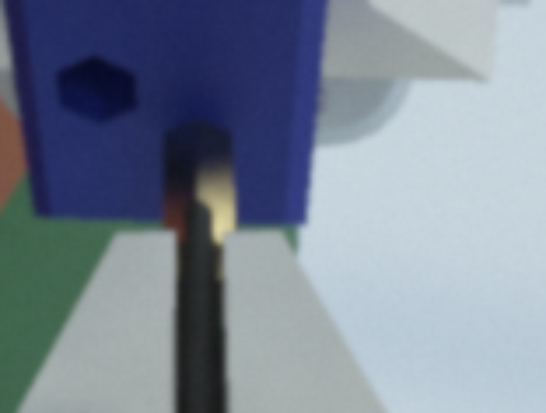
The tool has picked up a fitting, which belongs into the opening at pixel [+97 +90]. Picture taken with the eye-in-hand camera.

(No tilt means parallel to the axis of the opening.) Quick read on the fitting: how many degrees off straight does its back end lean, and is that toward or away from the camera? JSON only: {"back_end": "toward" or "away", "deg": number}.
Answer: {"back_end": "away", "deg": 2}
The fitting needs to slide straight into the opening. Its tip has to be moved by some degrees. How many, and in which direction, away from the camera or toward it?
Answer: 2 degrees, away from the camera.
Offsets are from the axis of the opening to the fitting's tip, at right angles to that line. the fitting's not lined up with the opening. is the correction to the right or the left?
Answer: to the left
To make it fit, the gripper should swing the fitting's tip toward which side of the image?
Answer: Right
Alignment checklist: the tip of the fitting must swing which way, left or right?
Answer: right
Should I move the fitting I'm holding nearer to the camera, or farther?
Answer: I should move it nearer.
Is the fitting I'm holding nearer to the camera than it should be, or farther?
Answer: It's farther than it should be.
